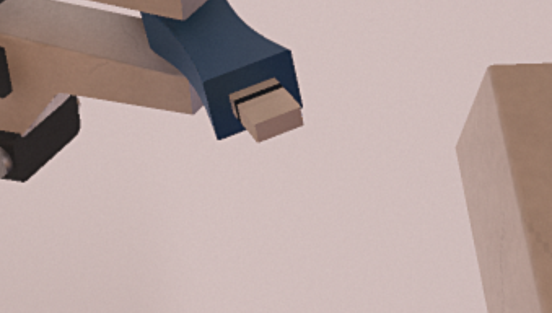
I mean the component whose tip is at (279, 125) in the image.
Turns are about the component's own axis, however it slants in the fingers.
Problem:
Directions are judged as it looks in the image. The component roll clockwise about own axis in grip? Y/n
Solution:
no

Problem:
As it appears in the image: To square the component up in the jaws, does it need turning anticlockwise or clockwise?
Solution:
clockwise

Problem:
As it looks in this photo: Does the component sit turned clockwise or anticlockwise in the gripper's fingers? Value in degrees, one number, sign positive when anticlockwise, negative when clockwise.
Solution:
7

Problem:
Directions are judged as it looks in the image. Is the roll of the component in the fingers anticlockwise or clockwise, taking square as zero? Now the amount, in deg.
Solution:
7° anticlockwise
